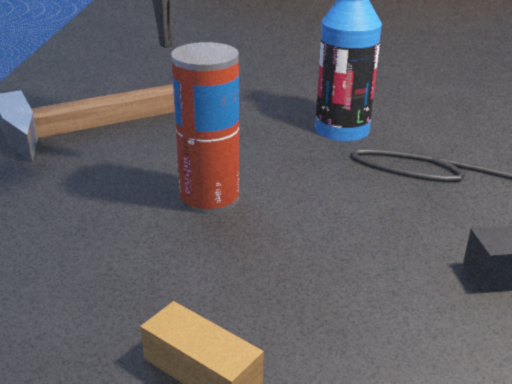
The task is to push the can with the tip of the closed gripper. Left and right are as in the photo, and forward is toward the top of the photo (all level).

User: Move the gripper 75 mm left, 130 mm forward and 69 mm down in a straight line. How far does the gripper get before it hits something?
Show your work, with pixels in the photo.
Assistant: Path of the gripper's tip: [166, 46] to [115, 69]
Height above the table: 125 mm to 55 mm
Nothing is in the way.
Answer: All the way
